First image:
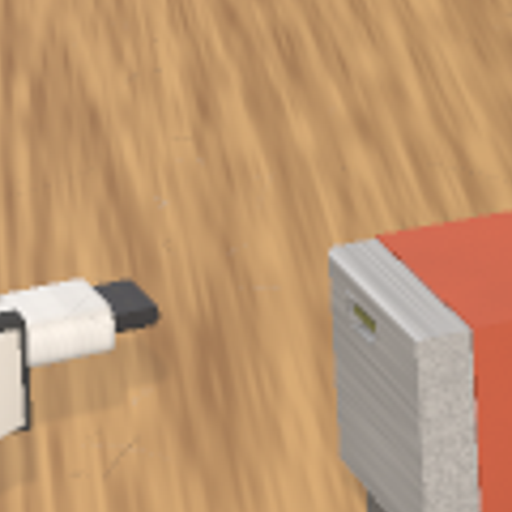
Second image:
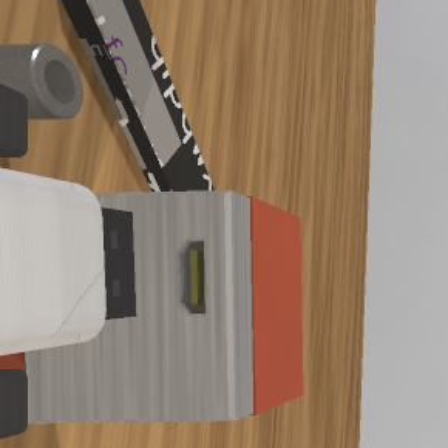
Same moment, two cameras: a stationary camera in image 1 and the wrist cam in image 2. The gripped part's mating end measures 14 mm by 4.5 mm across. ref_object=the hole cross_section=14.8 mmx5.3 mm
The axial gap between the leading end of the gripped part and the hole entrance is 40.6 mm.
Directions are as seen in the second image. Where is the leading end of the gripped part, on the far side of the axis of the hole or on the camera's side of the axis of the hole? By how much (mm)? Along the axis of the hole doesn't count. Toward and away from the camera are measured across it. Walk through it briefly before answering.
The second image: tip at (119, 264), hole at (191, 277)
The first image: tip at (145, 303), hole at (361, 321)
Let g be the gap along the axis, d the offset away from the second image's camera, and s the offset downward in the second image
s ≈ -0.8 mm
In the second image it looks 8.9 mm out along the axis: 0.47 g + 0.88 d + 0.01 s = 8.9
In the first image it looks 37.1 mm out along the axis: 0.95 g + 0.16 d - 0.26 s = 37.1
Solving: g = 40.8 mm, d = -11.7 mm
So: camera's side, 11.7 mm
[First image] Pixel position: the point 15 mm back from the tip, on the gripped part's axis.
(66, 320)
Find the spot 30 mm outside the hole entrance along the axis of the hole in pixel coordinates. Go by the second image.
(89, 267)
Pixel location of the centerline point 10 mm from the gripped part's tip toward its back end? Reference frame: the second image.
(65, 263)
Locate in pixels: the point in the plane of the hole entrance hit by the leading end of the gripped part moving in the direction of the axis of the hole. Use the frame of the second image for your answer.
(247, 279)
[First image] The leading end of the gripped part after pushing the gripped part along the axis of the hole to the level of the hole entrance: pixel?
(359, 263)
